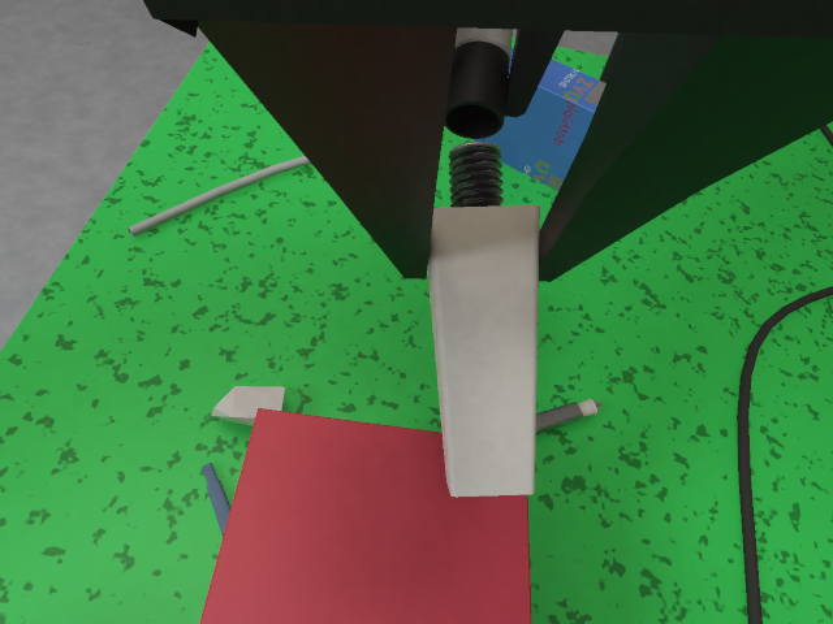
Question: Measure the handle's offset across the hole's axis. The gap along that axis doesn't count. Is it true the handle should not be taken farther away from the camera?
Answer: No

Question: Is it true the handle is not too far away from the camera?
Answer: Yes

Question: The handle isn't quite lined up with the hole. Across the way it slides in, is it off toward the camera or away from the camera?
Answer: toward

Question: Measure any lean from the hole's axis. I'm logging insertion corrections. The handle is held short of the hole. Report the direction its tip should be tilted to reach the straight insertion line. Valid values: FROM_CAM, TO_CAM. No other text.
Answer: FROM_CAM

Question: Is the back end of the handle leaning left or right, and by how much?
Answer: Right, 9°

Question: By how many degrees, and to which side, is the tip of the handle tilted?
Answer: 9° to the left

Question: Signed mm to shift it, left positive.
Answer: 2 mm

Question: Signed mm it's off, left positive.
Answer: -2 mm

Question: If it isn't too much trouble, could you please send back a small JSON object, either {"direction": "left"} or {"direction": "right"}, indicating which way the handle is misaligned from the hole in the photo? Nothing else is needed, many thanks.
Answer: {"direction": "right"}
